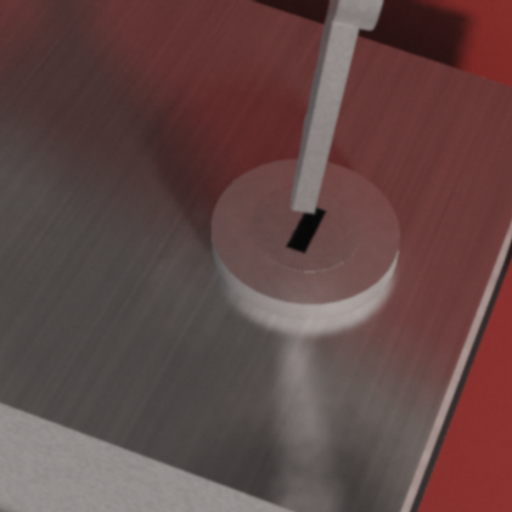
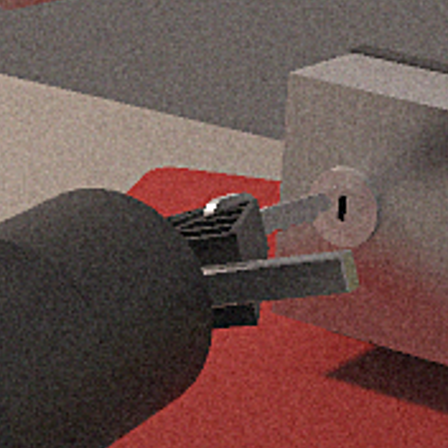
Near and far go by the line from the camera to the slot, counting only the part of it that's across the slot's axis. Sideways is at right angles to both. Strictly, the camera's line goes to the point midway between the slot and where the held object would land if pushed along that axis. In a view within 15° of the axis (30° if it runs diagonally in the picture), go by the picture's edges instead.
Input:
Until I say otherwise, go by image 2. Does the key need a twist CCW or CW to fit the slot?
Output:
It needs an 18.7° twist CW.

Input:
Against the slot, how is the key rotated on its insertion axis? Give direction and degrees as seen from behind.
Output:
Anticlockwise 18.7°

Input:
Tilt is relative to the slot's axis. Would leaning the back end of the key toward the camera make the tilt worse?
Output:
No

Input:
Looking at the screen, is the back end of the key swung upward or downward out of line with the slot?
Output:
upward

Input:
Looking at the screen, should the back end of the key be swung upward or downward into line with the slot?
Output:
downward

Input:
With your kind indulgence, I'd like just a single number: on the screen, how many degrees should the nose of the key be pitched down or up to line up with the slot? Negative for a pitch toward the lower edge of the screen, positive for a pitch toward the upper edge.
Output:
+4.4°

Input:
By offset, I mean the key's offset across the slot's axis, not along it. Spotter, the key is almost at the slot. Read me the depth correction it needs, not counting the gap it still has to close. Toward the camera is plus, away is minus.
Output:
-1.5 mm

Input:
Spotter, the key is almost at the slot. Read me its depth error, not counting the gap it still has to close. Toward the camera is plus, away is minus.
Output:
+1.5 mm

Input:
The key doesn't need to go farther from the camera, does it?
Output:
Yes, it does.

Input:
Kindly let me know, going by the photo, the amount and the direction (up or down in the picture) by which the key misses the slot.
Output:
Up, 2.7 mm

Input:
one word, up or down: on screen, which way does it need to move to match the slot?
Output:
down

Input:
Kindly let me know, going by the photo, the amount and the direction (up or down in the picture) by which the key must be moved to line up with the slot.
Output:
Down, 2.7 mm
